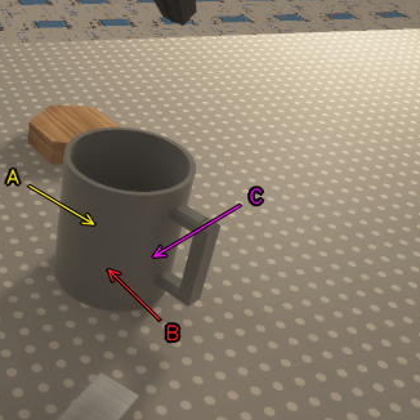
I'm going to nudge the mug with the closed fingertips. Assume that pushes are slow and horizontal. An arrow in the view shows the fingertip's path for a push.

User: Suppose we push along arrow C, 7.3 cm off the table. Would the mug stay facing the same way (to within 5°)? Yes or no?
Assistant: No
